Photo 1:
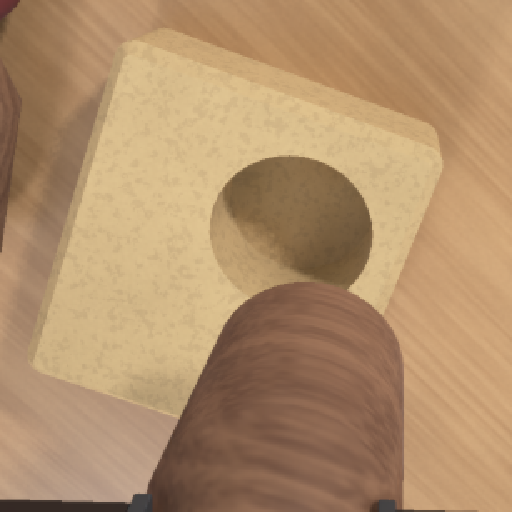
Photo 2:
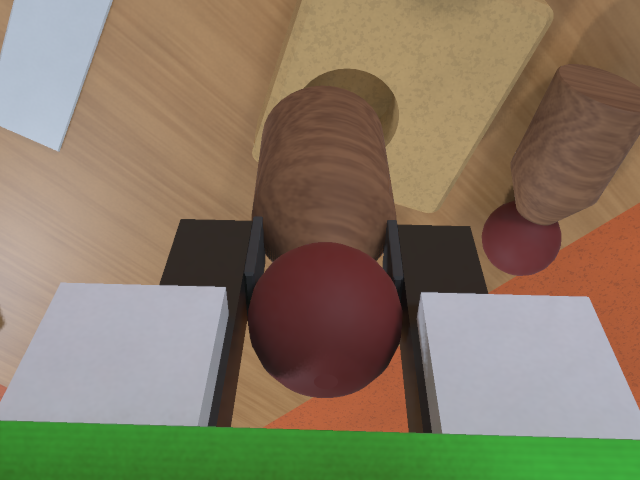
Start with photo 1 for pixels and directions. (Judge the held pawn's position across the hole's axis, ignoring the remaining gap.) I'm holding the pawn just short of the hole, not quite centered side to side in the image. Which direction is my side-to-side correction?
Leftward.
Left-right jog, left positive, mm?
7 mm
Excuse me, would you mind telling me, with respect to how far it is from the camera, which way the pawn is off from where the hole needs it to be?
Too far from the camera
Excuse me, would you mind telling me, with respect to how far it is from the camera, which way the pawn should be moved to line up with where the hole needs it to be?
Nearer the camera
